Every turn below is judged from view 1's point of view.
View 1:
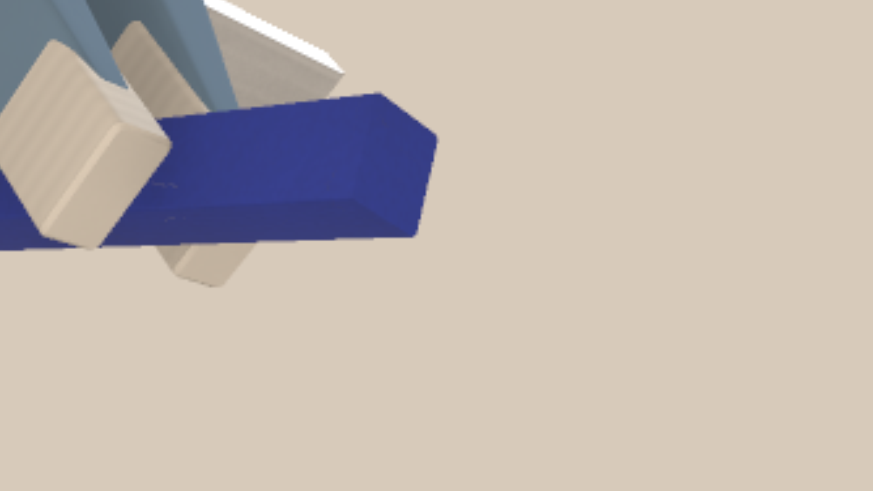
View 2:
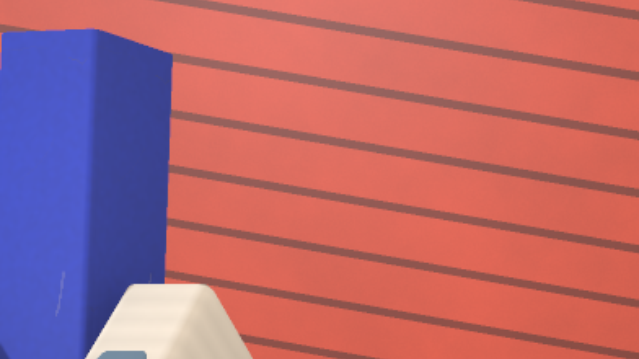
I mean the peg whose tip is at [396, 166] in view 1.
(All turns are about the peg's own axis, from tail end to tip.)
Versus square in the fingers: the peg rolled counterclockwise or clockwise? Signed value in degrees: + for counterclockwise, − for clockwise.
-8

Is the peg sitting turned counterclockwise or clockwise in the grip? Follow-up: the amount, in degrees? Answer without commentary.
8° clockwise

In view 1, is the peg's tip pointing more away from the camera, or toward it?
toward
